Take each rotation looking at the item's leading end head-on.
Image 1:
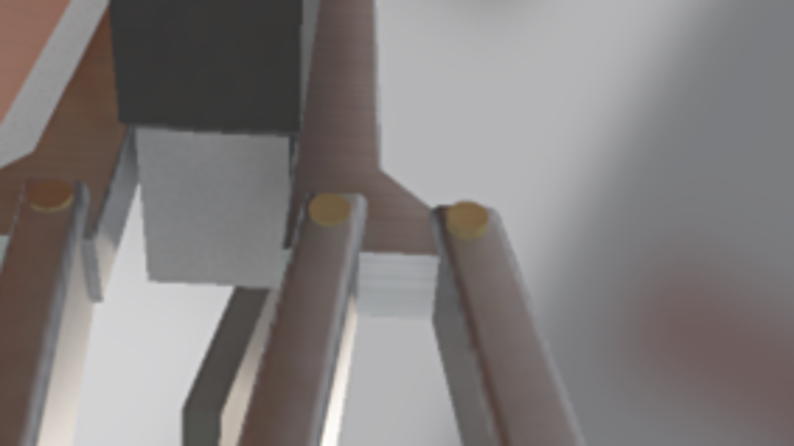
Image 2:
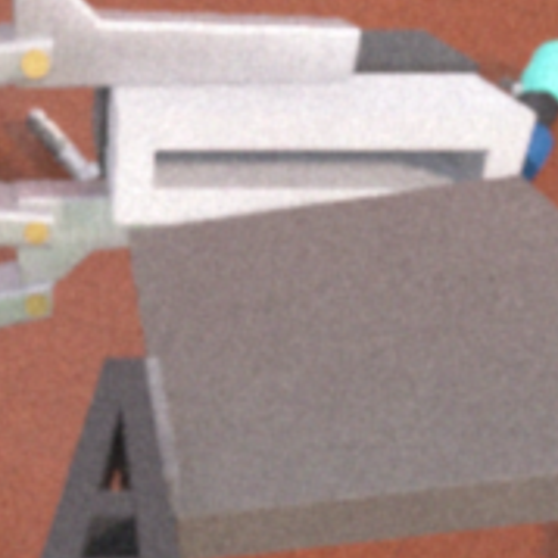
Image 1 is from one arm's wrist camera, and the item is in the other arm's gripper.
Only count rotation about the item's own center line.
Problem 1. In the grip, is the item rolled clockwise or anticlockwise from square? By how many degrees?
9° clockwise
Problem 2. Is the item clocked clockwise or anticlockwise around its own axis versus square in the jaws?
Clockwise
